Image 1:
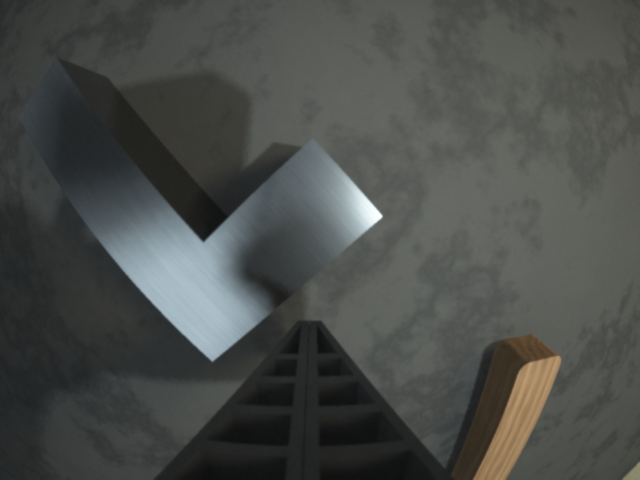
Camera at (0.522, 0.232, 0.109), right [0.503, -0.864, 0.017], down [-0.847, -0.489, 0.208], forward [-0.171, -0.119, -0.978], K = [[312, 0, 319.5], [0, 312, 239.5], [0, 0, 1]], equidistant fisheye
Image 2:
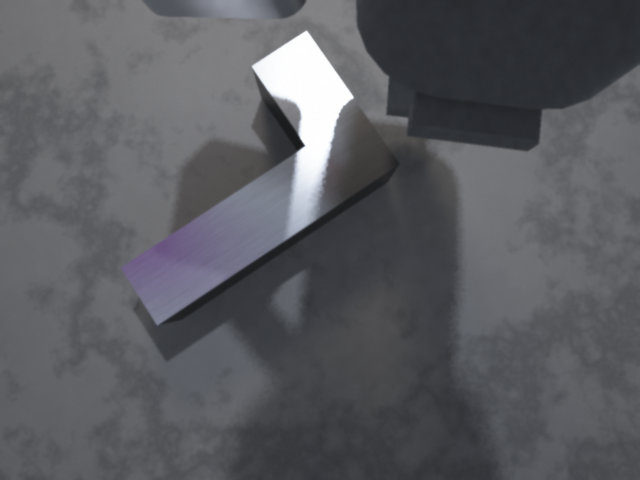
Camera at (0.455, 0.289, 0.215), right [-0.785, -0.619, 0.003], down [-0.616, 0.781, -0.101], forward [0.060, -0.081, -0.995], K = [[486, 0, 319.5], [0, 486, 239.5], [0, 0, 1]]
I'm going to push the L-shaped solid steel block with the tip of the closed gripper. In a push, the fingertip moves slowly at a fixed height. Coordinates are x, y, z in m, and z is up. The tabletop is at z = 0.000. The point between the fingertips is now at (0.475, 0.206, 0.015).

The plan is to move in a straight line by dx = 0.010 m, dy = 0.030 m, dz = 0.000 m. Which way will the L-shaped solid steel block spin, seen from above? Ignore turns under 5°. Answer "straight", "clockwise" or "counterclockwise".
straight

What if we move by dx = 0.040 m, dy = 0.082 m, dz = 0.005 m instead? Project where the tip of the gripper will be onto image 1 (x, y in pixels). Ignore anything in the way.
(146, 110)
